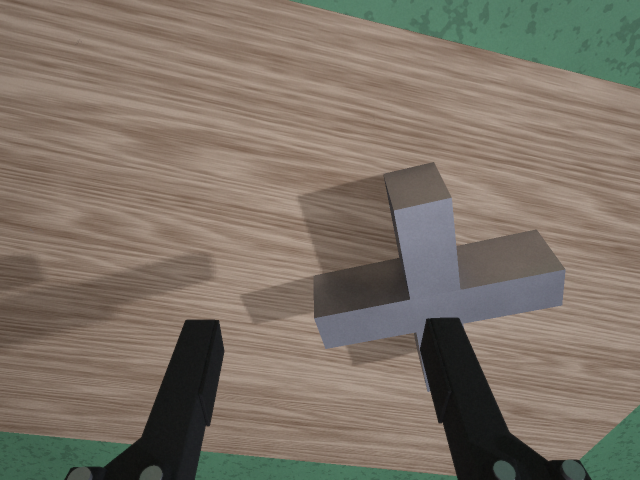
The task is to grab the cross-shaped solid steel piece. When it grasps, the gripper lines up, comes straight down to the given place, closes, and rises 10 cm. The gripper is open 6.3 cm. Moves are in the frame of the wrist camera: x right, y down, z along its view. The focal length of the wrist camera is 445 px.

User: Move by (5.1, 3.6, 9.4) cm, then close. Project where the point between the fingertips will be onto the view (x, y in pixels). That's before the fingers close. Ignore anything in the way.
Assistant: (419, 365)

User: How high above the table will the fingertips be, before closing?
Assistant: 1.6 cm

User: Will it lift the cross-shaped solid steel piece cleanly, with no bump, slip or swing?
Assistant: No.

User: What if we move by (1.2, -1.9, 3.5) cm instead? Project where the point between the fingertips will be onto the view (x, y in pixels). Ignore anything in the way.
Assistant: (352, 267)

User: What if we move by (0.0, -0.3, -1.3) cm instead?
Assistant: (323, 335)

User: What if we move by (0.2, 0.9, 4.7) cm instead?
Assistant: (325, 332)

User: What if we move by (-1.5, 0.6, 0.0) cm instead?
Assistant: (274, 354)

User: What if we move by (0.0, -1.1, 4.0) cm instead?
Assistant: (322, 287)

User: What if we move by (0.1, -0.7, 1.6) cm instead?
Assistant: (325, 306)

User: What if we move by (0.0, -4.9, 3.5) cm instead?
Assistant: (322, 191)
